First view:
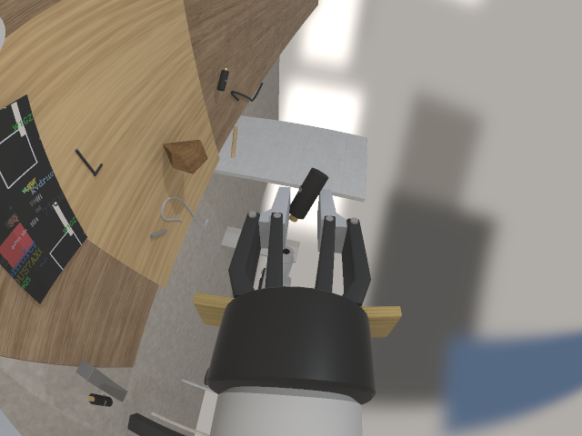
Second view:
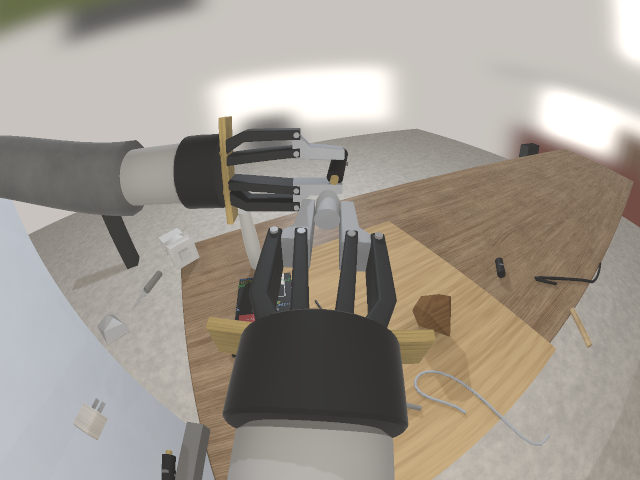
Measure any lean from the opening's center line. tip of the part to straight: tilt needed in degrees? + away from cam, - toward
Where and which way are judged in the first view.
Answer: +9°
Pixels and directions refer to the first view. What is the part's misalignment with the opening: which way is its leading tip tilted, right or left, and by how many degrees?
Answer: Left, 14 degrees
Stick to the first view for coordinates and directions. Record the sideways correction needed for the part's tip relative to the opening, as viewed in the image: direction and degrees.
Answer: Right, 14°
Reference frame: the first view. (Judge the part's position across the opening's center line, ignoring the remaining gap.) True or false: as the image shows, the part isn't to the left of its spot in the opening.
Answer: False
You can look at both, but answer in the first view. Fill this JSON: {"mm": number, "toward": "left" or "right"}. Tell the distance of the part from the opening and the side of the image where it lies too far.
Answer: {"mm": 1.3, "toward": "left"}
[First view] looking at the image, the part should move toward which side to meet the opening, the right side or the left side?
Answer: the right side
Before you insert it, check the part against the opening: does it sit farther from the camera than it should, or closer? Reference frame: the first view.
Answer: Farther
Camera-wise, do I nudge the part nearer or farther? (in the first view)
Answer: nearer
